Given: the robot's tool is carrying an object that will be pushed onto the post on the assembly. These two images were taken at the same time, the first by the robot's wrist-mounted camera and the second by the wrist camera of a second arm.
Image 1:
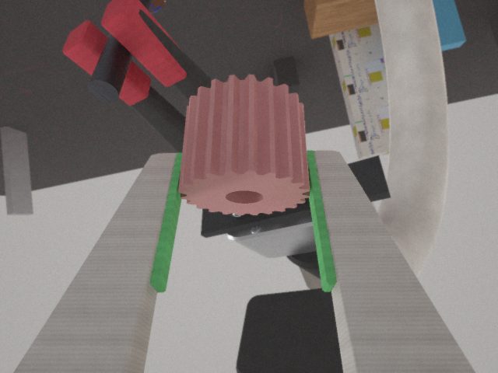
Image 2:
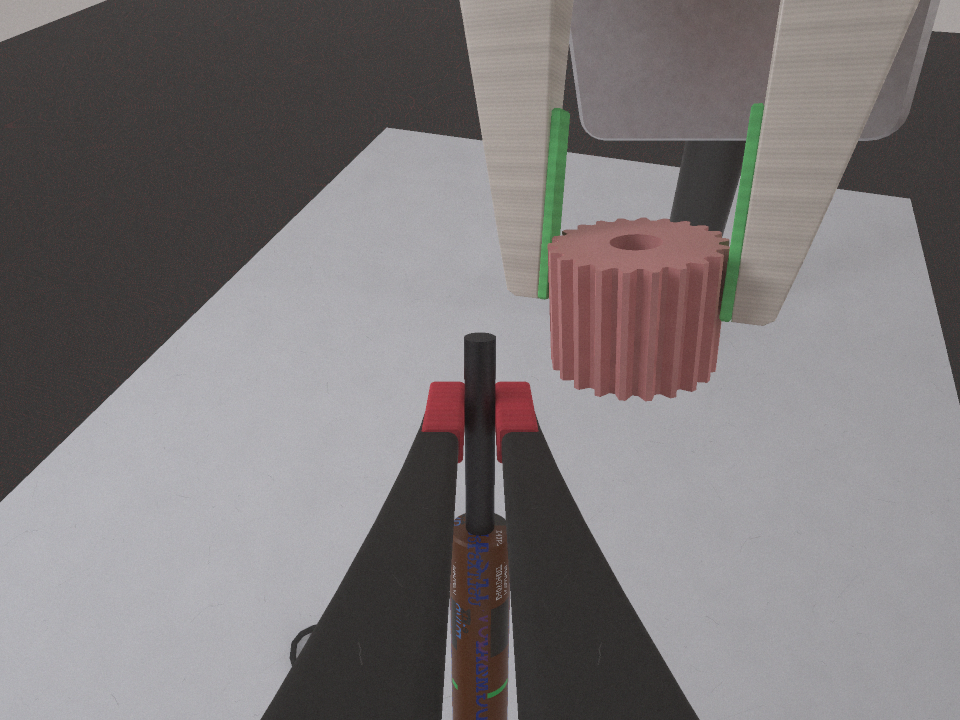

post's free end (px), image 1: [103, 92]
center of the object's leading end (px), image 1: [245, 115]
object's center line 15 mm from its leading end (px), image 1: [244, 176]
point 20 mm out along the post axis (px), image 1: [74, 166]
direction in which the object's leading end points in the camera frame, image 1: [0.00, -0.93, 0.37]
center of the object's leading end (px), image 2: [631, 358]
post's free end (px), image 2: [479, 337]
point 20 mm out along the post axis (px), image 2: [479, 233]
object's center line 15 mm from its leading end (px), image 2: [634, 271]
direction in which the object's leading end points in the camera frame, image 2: [0.08, 0.88, 0.47]
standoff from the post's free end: 2.4 mm
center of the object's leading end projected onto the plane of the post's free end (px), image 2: [630, 372]
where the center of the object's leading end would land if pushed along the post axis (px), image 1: [245, 108]
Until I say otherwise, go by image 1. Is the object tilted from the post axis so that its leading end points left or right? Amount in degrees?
left, 3 degrees
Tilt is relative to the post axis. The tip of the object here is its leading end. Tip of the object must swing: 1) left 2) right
2
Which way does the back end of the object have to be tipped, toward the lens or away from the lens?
Toward the lens
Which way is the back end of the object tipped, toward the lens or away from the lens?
Away from the lens
